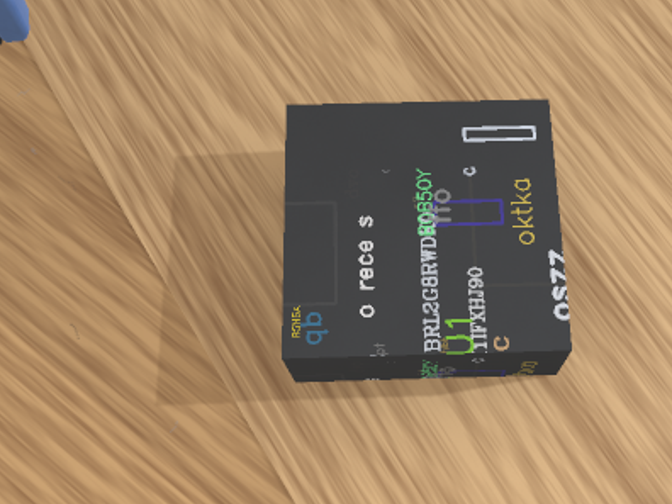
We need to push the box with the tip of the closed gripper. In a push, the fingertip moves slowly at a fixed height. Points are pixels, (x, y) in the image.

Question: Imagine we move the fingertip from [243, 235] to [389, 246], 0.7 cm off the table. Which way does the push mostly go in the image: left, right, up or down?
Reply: right

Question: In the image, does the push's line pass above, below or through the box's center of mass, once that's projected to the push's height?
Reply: Through it

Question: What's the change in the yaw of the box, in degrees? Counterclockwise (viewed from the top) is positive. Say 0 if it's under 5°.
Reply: 0
